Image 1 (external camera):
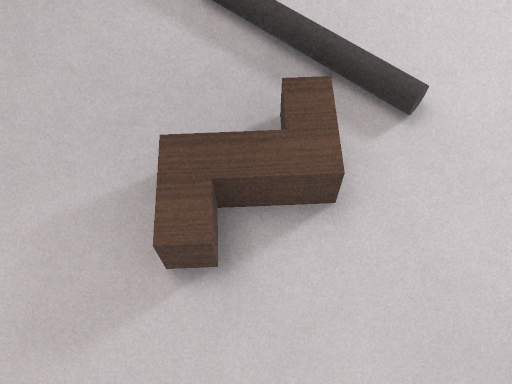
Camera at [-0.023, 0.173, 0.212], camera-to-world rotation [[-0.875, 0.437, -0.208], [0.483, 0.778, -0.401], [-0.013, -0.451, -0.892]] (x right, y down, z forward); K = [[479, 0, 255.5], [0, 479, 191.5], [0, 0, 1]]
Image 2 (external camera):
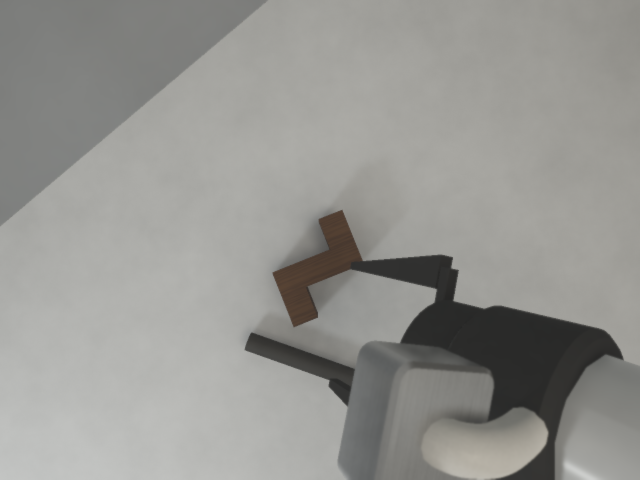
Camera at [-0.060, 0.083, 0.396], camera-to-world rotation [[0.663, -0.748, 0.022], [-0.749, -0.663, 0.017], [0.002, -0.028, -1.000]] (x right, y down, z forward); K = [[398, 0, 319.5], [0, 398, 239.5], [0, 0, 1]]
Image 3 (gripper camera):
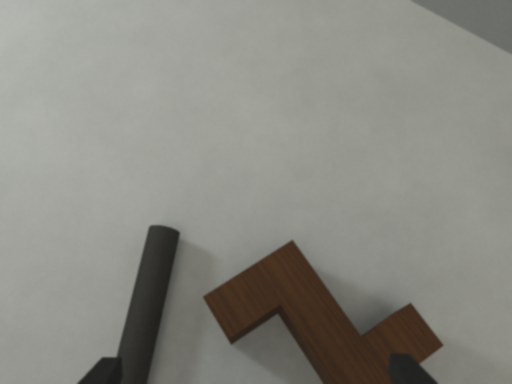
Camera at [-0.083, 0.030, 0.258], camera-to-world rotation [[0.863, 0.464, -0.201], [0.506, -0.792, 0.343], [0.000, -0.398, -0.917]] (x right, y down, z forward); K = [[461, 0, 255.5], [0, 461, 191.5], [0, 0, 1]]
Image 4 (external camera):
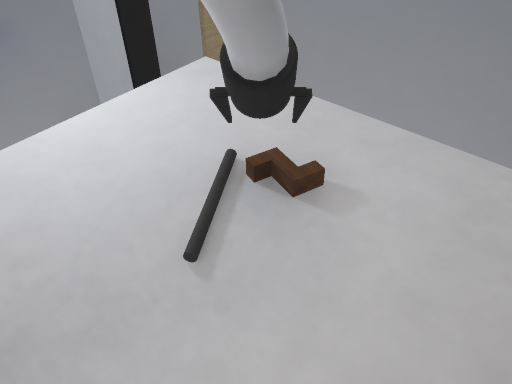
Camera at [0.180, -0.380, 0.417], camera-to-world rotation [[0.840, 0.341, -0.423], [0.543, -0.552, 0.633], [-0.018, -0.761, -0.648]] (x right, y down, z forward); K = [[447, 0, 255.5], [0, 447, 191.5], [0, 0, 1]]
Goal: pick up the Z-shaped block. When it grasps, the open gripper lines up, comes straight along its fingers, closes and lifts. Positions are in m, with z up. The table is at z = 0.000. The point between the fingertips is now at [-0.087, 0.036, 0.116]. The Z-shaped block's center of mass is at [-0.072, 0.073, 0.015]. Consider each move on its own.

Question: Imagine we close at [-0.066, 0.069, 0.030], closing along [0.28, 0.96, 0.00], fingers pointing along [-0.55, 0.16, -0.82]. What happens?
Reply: It's held firmly, and lifts cleanly.

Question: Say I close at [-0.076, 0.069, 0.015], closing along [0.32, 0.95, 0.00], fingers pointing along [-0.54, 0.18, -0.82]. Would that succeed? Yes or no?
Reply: Yes

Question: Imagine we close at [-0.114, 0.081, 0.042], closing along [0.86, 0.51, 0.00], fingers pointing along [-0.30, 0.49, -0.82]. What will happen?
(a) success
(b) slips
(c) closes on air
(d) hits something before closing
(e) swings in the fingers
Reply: c

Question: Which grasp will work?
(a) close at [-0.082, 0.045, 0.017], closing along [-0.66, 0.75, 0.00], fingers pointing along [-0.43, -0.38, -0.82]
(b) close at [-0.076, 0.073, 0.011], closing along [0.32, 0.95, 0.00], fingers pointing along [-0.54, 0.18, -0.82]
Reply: (b)

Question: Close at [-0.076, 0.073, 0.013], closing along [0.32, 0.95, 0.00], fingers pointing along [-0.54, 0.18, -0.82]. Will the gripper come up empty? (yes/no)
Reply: no

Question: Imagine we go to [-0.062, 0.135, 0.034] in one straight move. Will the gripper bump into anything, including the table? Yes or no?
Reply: No
